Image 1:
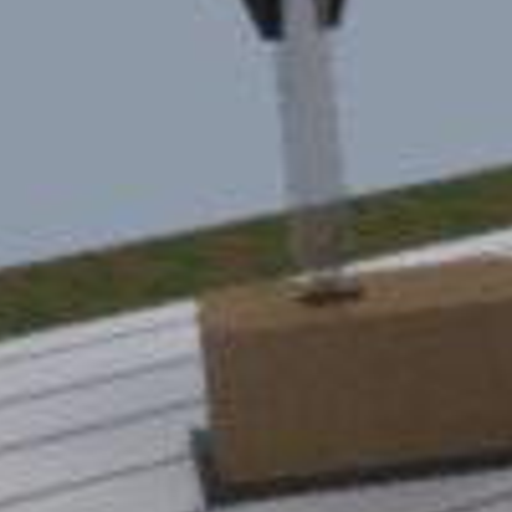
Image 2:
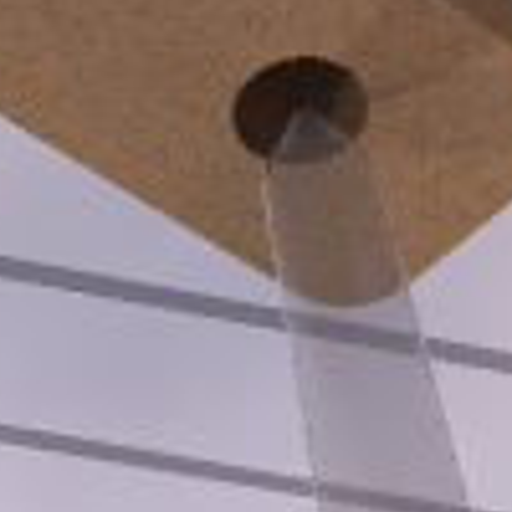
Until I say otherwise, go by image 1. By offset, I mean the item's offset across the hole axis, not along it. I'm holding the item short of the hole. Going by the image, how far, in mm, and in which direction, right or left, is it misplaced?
1.3 mm, left
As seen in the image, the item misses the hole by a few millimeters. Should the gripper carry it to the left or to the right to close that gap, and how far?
To the right, 1.3 mm
